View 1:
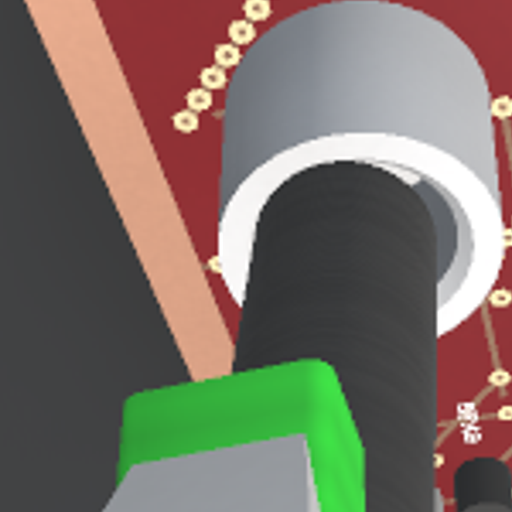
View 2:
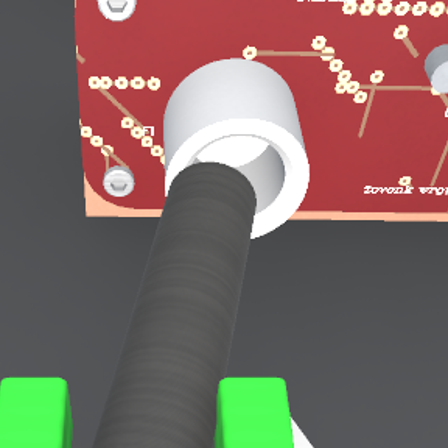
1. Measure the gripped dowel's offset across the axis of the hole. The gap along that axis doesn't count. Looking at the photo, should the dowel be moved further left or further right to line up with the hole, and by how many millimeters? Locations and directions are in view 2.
Further right, 3.4 mm

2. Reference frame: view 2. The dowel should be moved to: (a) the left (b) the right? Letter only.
b

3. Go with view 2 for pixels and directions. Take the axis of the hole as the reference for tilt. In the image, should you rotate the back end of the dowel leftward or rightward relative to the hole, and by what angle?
Rightward, 11.6°

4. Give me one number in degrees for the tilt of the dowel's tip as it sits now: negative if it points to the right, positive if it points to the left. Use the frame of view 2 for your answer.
-11.6°
